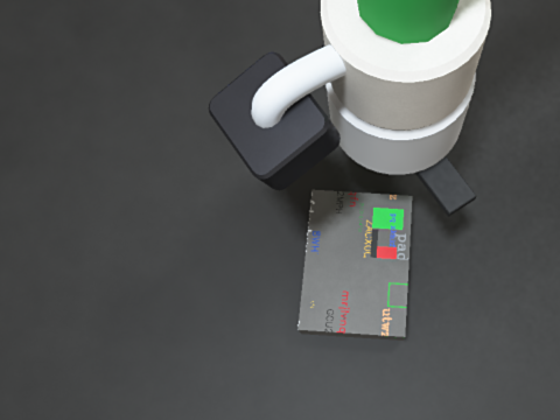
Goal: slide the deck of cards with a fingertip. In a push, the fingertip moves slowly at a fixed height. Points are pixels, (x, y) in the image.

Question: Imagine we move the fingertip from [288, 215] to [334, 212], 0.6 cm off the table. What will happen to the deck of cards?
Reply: It slides, and turns clockwise by about 20° (seen from above).
